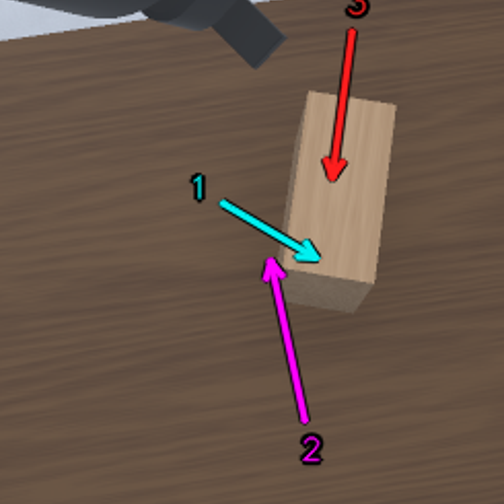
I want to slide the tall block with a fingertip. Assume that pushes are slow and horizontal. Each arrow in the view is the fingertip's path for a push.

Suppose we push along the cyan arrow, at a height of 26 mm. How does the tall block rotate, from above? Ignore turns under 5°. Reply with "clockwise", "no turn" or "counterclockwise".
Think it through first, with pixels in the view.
The push goes from (223, 203) to (316, 258).
In the view, it goes mostly right.
The center of mass is at (331, 205).
The push's line passes below the center of mass.
Pushing right, below the center of mass, turns it counterclockwise.
Answer: counterclockwise
